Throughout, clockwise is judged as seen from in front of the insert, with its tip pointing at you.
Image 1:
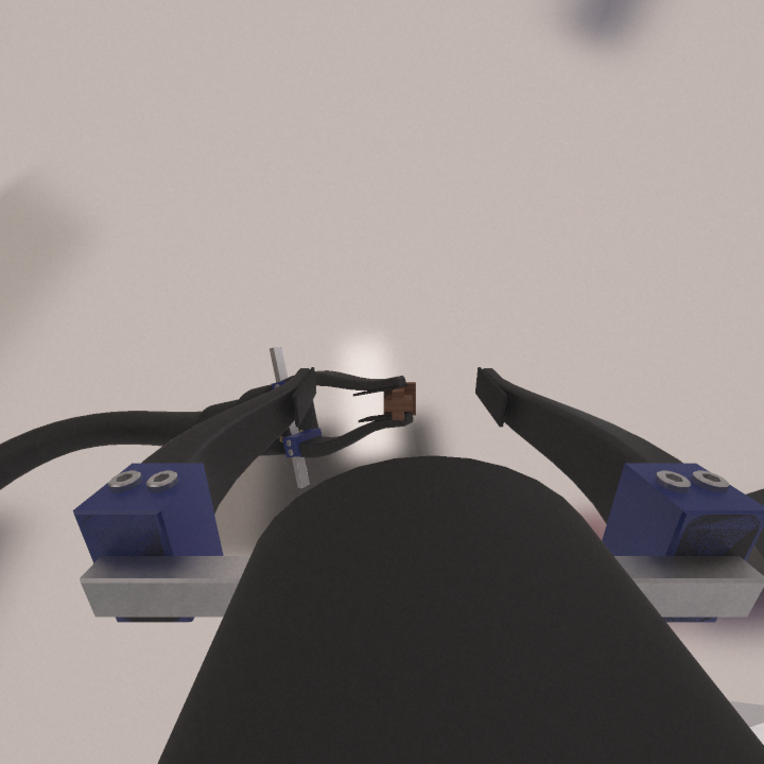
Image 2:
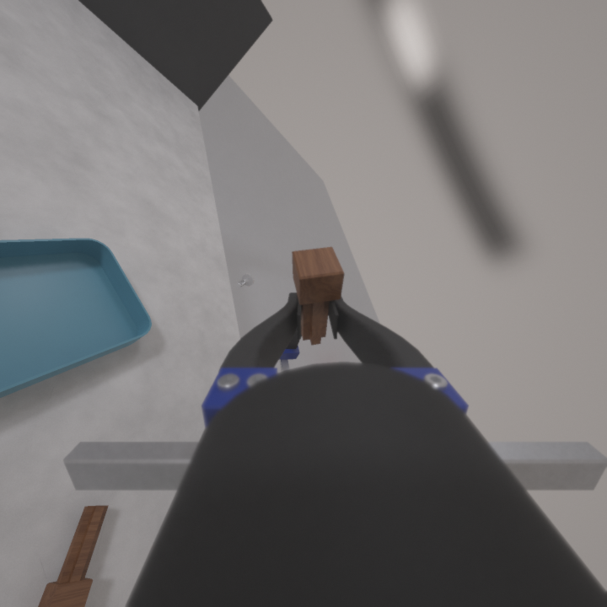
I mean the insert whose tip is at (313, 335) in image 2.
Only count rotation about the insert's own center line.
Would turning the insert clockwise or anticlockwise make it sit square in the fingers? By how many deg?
11.1 deg anticlockwise
